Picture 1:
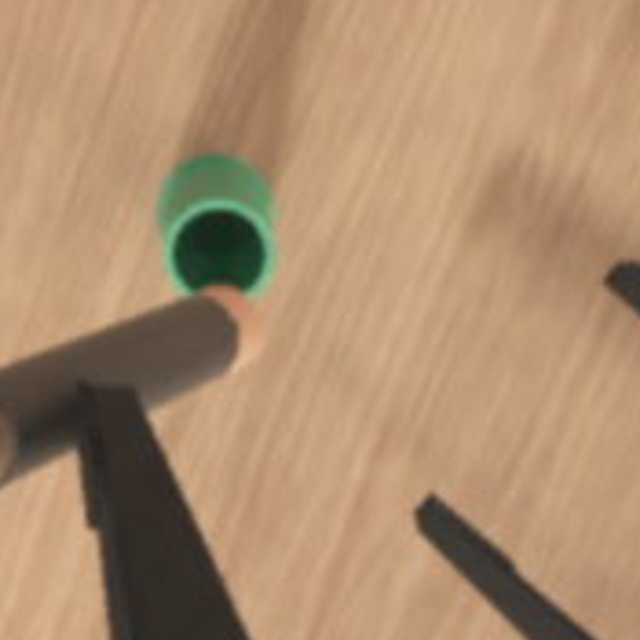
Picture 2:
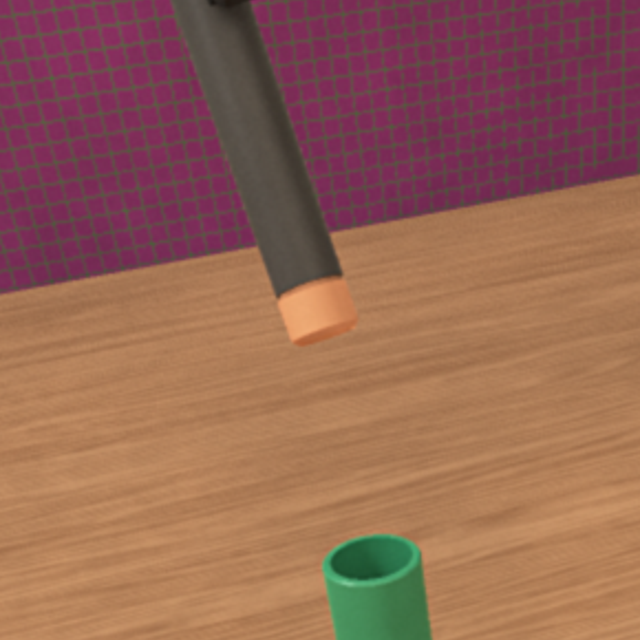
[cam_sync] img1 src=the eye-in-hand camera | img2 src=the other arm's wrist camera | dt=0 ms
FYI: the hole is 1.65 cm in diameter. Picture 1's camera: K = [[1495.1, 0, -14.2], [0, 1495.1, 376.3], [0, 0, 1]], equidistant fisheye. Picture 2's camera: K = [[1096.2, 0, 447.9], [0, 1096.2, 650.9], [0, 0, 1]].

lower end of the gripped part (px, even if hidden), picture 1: (225, 327)
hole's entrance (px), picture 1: (219, 254)
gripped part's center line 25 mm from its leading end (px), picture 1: (147, 361)
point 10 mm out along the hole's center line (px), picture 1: (220, 266)
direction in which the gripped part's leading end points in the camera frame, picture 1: [0.54, -0.21, 0.82]
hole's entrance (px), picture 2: (371, 557)
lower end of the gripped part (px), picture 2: (327, 336)
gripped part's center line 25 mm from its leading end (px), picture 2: (276, 190)
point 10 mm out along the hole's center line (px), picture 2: (364, 513)
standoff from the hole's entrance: 45.3 mm
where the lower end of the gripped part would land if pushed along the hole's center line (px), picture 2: (364, 561)
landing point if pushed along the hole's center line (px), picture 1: (219, 264)
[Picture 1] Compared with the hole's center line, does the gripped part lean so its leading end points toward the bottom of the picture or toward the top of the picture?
down
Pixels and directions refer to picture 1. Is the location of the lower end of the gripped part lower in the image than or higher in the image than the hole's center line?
lower
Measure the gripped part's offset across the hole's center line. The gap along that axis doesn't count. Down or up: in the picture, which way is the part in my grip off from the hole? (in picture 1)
down
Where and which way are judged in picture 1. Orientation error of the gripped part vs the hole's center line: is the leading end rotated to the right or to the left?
right
